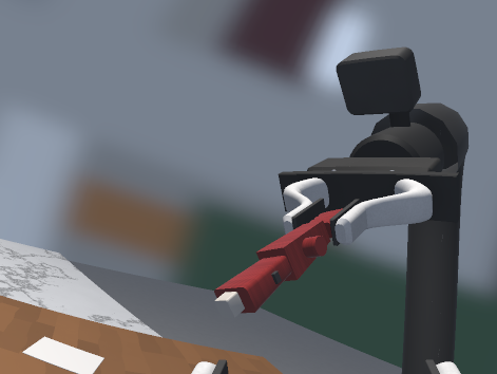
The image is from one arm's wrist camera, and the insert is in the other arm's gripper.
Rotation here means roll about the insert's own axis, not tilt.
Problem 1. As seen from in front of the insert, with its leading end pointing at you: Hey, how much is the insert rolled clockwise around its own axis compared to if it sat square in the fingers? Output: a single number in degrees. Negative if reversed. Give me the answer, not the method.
-13
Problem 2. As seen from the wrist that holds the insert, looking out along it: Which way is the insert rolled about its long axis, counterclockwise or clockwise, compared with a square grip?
clockwise
